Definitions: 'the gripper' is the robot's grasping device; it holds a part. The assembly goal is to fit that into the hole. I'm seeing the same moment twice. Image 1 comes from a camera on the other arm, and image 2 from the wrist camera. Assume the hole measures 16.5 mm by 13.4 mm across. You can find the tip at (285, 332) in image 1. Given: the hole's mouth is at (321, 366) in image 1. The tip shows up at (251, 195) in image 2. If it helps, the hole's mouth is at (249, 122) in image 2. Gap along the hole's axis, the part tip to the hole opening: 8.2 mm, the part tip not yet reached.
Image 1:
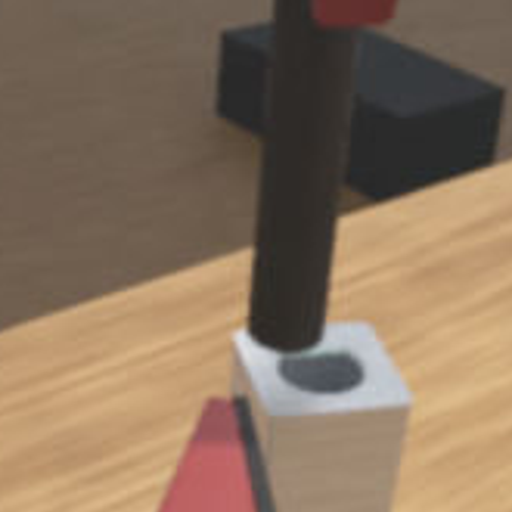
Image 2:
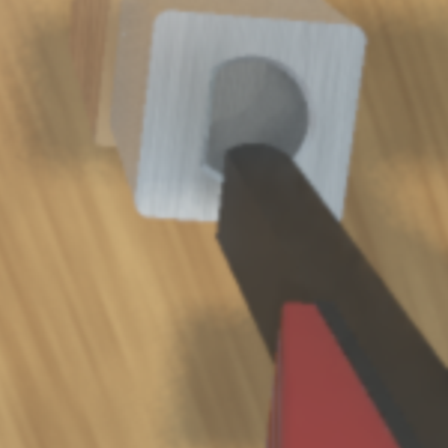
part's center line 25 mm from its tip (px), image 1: (297, 213)
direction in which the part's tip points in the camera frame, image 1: [-0.05, 0.87, 0.50]
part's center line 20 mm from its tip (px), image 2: (279, 243)
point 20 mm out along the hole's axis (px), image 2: (276, 160)
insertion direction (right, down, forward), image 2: [-0.05, -0.24, 0.97]
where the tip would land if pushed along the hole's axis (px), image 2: (241, 178)
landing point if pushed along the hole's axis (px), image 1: (281, 369)
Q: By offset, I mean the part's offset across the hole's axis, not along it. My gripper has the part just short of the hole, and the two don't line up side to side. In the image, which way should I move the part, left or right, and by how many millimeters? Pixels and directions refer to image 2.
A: Right, 0.9 mm
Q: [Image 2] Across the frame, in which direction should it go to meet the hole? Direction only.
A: right
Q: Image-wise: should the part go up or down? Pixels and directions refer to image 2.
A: Up
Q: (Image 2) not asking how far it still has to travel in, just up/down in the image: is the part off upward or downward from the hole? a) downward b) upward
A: a
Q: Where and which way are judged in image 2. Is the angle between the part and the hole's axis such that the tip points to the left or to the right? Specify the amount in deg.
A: 0°
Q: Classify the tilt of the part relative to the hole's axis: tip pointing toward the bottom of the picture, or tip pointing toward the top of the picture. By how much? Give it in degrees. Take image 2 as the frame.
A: 0°
